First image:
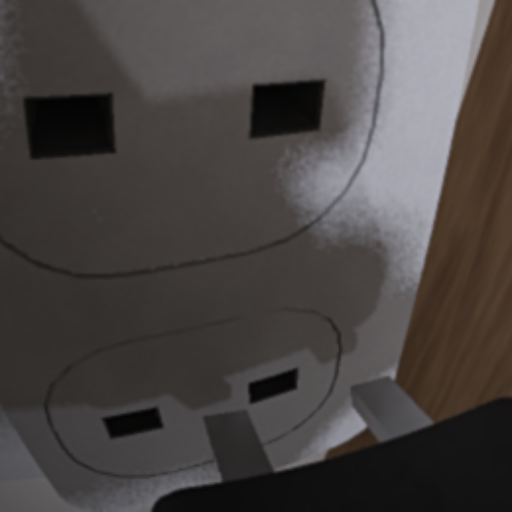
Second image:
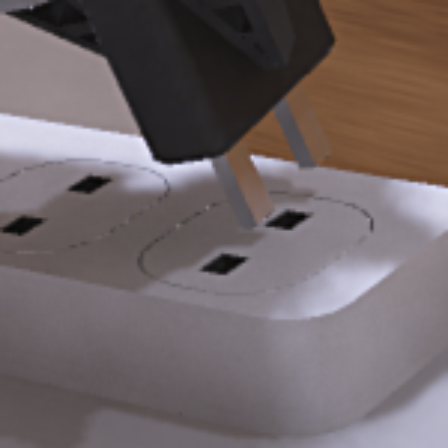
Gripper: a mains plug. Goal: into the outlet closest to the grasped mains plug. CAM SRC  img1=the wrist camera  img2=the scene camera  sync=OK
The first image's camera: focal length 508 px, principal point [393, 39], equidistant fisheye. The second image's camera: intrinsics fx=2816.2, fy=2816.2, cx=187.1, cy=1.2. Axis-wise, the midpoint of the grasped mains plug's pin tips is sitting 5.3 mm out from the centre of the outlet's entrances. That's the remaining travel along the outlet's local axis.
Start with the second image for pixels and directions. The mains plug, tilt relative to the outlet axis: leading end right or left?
Right
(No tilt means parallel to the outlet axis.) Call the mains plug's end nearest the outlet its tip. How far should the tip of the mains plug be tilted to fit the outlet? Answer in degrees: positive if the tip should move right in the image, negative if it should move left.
-19°
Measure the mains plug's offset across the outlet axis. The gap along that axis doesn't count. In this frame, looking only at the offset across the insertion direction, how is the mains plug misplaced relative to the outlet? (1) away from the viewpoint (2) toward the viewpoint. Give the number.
1
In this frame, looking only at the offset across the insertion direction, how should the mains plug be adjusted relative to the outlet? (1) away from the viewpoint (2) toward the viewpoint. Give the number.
2
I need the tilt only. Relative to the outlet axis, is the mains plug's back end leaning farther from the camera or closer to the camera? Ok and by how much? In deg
Farther, 1°
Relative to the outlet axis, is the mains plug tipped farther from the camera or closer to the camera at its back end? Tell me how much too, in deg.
Farther, 1°
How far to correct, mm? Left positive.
6.7 mm
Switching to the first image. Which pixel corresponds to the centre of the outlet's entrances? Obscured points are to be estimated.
[205, 406]
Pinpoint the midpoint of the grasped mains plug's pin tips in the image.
[299, 406]
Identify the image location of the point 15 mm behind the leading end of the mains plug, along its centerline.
[341, 473]
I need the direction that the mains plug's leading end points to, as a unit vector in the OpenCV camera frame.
[-0.47, 0.00, 0.88]
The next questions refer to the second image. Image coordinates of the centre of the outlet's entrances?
[256, 241]
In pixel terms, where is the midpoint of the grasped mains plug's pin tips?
[288, 190]
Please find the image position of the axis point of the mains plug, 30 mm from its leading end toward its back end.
[225, 51]
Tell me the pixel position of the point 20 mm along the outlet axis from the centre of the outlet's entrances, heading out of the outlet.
[248, 141]
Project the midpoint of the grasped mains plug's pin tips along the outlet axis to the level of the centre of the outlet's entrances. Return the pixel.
[290, 216]
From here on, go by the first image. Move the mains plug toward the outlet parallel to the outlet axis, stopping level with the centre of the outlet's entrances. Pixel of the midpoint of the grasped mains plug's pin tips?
[283, 381]
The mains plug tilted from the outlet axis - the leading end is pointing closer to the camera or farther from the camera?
Farther
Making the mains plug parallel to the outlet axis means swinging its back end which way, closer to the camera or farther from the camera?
Farther
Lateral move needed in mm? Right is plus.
-12.3 mm
